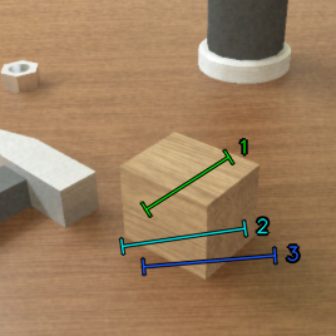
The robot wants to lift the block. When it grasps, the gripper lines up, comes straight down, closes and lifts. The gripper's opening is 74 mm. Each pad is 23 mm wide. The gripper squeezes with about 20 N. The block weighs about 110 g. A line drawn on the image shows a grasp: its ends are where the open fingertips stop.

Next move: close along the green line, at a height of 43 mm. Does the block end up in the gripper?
Yes.
